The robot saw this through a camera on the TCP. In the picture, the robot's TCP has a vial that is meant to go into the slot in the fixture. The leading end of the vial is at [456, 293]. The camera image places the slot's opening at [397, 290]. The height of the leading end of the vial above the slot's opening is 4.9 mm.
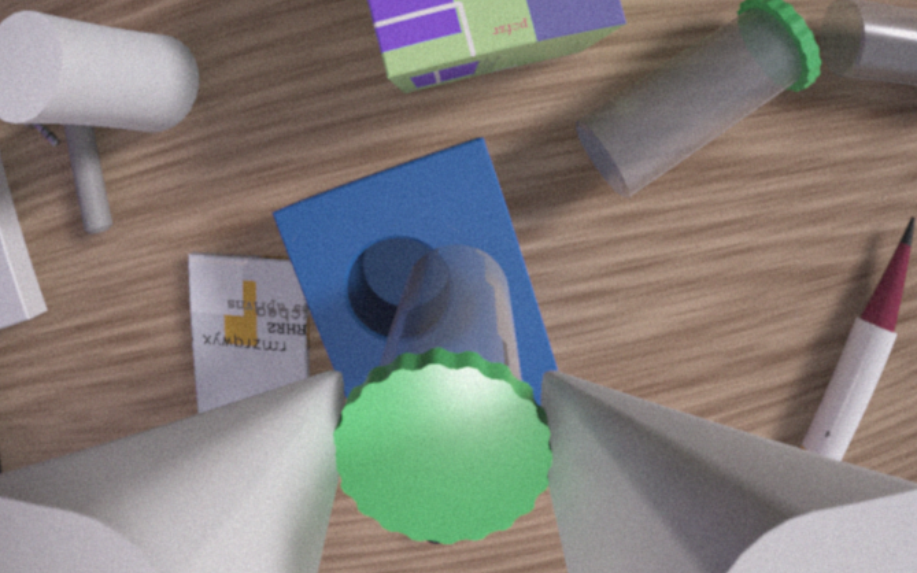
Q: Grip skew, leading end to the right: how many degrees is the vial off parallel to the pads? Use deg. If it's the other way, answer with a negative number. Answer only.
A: +2.9
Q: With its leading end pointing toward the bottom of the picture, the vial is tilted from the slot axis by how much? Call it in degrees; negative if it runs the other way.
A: -5.5
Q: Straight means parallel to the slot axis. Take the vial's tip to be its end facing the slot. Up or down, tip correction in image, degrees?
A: Down 5.5°
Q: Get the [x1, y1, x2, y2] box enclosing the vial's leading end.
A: [410, 248, 503, 335]
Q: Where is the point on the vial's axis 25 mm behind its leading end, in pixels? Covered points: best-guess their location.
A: [453, 331]
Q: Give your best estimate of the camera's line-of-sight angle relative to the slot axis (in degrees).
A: 15.1
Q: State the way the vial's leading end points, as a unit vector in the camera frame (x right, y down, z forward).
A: [0.05, -0.30, 0.95]
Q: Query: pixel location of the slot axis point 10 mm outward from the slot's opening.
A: [394, 299]
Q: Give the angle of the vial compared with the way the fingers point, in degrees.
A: 8.1
